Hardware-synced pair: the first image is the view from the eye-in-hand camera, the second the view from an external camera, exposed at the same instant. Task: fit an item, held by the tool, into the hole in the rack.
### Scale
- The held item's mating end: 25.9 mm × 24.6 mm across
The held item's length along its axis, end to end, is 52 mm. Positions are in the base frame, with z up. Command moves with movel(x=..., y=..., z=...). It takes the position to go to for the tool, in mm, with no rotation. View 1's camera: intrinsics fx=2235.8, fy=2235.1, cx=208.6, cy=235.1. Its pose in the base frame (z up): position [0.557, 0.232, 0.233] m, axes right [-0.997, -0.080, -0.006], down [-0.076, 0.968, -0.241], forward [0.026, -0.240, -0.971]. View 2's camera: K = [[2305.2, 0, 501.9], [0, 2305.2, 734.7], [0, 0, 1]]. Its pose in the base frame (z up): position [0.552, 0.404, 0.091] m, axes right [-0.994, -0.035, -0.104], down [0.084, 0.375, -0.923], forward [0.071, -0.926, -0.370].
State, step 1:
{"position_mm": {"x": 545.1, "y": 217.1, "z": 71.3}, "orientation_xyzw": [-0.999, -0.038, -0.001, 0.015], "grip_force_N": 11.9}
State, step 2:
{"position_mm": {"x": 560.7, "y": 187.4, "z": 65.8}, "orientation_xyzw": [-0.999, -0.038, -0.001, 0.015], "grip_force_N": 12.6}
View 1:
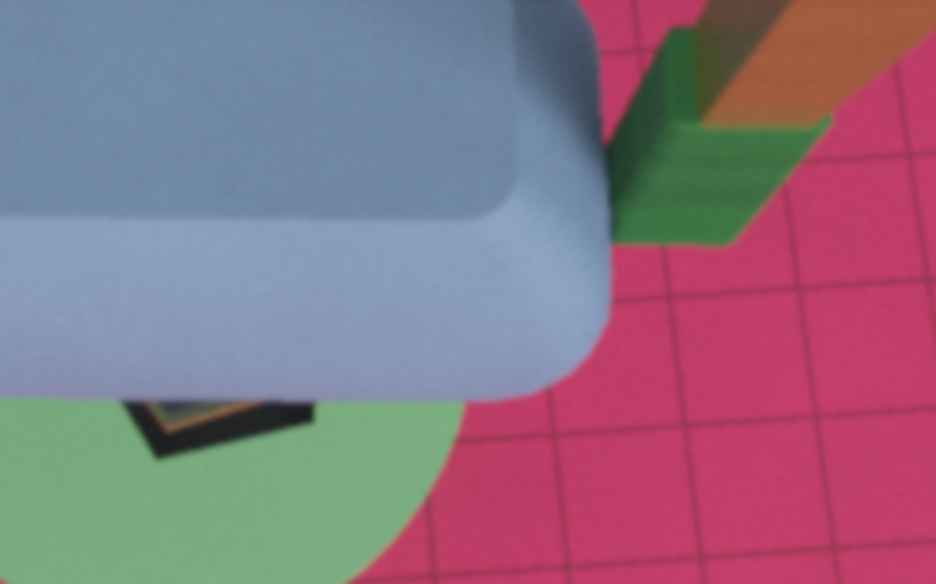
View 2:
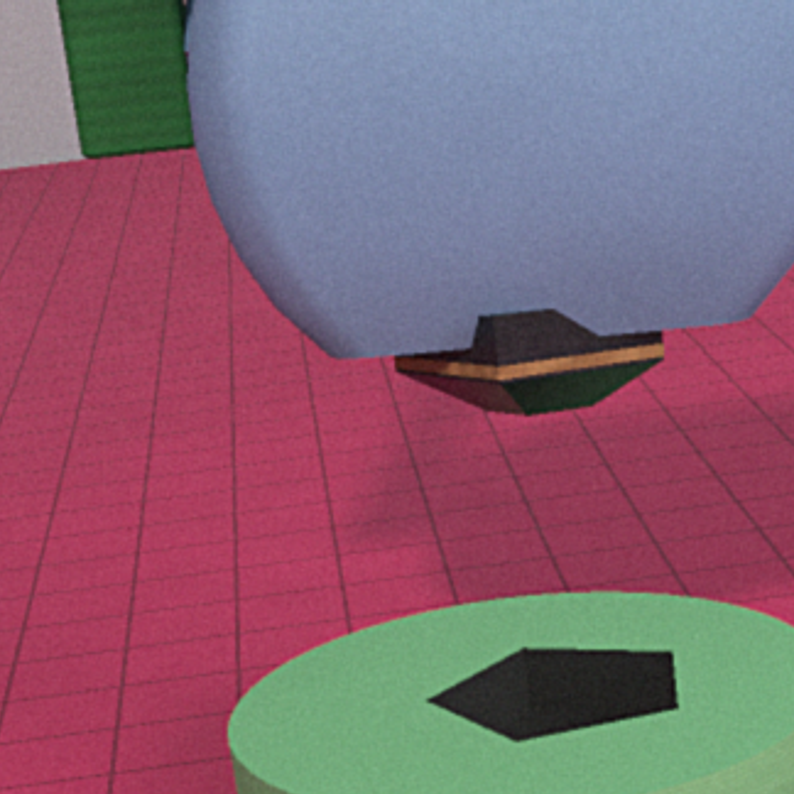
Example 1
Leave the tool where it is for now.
movel(x=560.7, y=187.4, z=65.8)
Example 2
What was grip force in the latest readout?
12.6 N
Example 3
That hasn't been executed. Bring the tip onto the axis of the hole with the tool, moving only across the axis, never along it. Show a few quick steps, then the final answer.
Now at {"x": 560.7, "y": 187.4, "z": 65.8}
Move by {"x": 1.0, "y": -2.8, "z": 0.0}
x: 560.7 + 1.0 = 561.7
y: 187.4 - 2.8 = 184.6
z: 65.8 + 0.0 = 65.8
Answer: movel(x=561.7, y=184.6, z=65.8)
